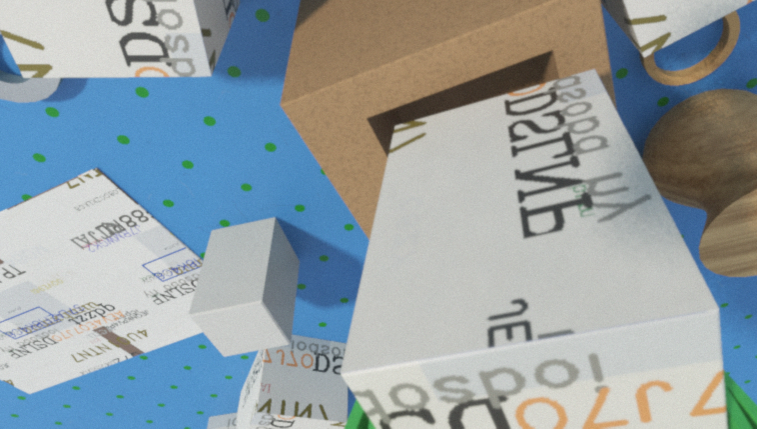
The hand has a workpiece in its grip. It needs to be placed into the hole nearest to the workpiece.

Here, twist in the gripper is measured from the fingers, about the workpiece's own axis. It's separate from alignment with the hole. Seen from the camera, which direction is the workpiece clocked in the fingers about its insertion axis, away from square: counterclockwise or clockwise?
counterclockwise
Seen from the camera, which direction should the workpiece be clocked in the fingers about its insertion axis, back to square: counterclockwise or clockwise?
clockwise
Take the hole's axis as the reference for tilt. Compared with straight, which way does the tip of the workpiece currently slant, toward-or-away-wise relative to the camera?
Away from the camera
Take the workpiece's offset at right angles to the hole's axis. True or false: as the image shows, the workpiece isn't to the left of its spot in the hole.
True
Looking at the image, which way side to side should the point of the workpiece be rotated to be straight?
Left
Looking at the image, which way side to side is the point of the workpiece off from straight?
Right
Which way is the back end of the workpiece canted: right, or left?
It's canted left.
